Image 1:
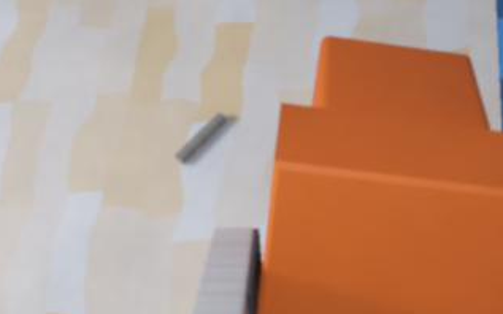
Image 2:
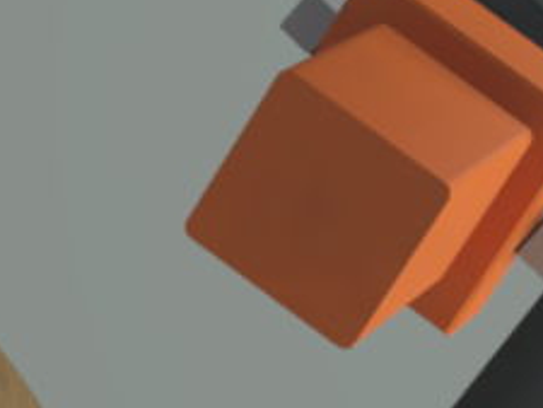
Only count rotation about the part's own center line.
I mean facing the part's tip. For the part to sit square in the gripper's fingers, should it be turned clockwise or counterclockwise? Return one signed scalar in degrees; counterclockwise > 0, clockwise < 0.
-8

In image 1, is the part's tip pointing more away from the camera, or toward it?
away

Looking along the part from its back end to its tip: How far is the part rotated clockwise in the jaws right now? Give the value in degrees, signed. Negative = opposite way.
8
